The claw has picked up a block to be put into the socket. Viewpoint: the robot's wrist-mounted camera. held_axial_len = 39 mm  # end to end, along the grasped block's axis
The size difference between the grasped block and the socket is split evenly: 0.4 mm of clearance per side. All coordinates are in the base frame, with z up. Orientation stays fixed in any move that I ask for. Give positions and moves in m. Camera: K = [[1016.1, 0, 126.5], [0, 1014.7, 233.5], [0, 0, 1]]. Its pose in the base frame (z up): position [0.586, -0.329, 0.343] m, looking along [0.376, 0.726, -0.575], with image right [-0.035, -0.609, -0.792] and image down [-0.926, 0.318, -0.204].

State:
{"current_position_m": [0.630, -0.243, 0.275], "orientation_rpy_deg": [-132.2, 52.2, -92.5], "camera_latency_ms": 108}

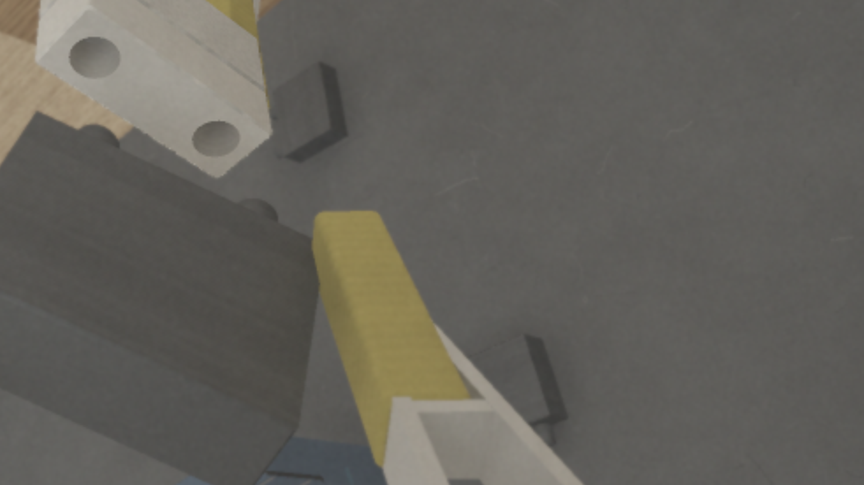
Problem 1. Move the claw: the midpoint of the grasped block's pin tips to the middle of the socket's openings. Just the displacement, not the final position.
[0.014, 0.005, -0.002]
